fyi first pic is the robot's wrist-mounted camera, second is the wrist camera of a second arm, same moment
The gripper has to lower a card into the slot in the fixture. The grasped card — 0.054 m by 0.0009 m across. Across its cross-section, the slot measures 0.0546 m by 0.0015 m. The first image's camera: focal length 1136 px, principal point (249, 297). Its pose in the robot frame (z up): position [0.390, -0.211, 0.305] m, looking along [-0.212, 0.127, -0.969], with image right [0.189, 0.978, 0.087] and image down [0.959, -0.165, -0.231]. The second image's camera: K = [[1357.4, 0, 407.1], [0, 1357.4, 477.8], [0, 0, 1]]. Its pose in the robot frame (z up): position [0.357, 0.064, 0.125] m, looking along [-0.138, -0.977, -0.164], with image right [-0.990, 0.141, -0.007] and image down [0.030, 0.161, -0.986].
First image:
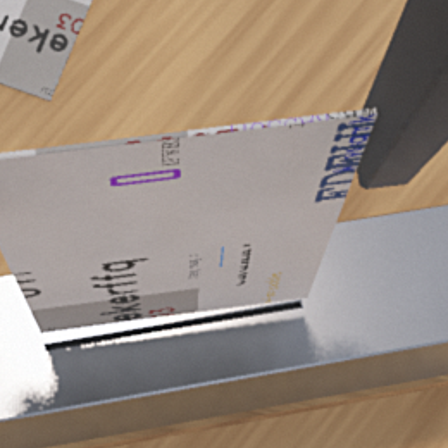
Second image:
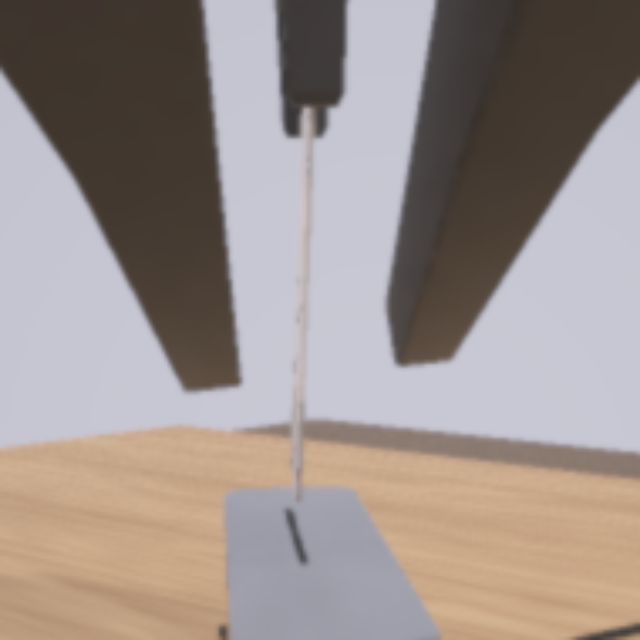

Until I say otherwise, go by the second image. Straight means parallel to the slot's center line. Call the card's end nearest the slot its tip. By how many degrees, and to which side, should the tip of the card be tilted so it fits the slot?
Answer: 3.1° to the right

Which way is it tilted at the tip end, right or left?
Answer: left

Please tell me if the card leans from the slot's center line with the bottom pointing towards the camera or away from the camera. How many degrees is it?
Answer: towards, 1.3°

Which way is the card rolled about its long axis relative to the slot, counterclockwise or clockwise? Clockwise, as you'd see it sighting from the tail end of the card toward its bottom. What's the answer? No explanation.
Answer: clockwise
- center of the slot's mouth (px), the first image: (175, 325)
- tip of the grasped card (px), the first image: (175, 313)
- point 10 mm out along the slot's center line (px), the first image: (176, 315)
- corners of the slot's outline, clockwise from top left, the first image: (48, 343), (296, 301), (298, 307), (49, 350)
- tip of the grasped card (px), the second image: (295, 480)
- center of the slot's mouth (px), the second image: (295, 533)
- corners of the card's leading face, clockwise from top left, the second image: (290, 463), (294, 463), (301, 501), (295, 501)
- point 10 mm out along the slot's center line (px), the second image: (294, 482)
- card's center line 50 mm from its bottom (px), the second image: (304, 219)
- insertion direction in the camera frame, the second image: [0.01, 0.99, 0.16]
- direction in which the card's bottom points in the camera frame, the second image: [-0.05, 0.99, 0.14]
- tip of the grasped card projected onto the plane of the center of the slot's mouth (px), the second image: (296, 532)
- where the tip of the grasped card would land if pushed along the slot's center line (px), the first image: (174, 324)

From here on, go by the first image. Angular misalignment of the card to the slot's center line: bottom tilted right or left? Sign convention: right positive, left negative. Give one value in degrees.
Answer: 1.7

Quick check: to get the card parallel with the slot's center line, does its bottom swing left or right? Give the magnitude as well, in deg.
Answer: left, 1.7°
